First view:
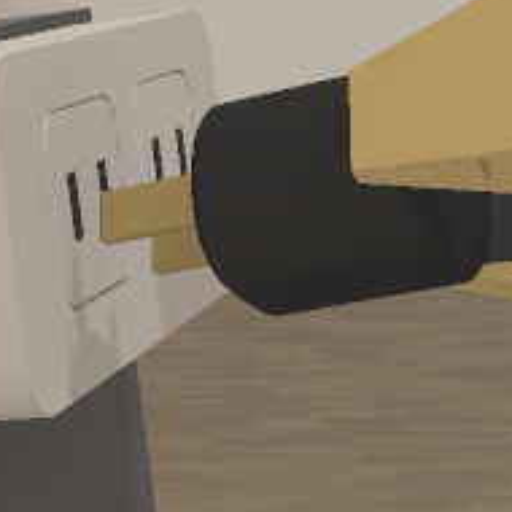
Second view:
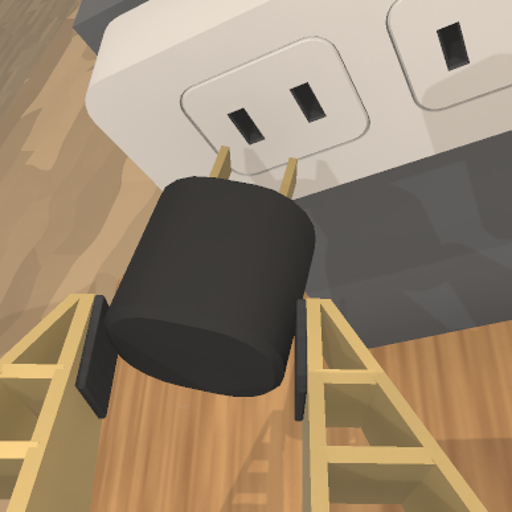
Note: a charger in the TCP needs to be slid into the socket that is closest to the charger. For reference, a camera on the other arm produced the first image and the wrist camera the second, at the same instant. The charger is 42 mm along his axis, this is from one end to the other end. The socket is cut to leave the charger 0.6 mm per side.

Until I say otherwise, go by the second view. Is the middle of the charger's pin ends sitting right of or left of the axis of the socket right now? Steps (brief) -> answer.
Tip at (260, 163), socket at (276, 115)
Gap along the axis ≈ 5.9 mm
Pushed straight in, it lands at (261, 140)
Its miss has a component of 14.7 px left
Scale that way ≈ 5.34 px/mm
Offset = 14.7 / 5.34 = 2.8 mm
So: Left
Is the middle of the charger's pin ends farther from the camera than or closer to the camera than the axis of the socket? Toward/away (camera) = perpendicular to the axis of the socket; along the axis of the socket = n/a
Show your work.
The second view: tip at (260, 163), socket at (276, 115)
The first view: tip at (127, 235), socket at (90, 199)
Let g be the gap along the axis, d the offset away from the second view's camera, and s the offset to the right in the second view
s ≈ -2.8 mm
In the second view it looks 8.7 mm out along the axis: 0.65 g + 0.76 d + 0.01 s = 8.7
In the first view it looks 4.1 mm out along the axis: 0.95 g - 0.12 d + 0.28 s = 4.1
Solving: g = 5.9 mm, d = 6.4 mm
So: Farther
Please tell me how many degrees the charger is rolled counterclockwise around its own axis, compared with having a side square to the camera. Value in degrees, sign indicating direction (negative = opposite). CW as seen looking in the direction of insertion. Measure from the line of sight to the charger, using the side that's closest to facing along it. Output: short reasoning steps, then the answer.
Across its tip, its midline runs from (223, 156) to (297, 169)
Square to the camera, that would run from (223, 149) to (295, 176)
So it's rolled about 14° counterclockwise
So: 14
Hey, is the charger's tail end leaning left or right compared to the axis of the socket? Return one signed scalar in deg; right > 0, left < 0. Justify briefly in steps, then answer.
Tip at (260, 163)
30 mm back along its center line: (215, 294)
If it were straight, that would be at (253, 301)
The difference has a component of 39.0 px left
At about 6.34 px/mm, that's 39.0 / 6.34 = 6.2 mm
Its tail end leans asin(6.2 / 30) = 12° that way, so its tip points right
So: -12
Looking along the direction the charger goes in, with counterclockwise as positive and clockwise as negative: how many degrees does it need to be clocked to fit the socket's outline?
28°
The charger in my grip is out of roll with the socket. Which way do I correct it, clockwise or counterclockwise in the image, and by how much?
Counterclockwise, by 28°.
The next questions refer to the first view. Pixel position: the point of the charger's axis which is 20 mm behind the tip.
(276, 205)
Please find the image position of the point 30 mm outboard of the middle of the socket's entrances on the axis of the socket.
(326, 175)
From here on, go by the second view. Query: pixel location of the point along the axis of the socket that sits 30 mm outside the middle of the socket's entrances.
(273, 247)
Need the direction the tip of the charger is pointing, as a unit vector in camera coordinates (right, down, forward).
[0.21, -0.81, 0.55]
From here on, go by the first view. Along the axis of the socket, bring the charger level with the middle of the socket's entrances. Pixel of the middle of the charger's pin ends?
(81, 239)
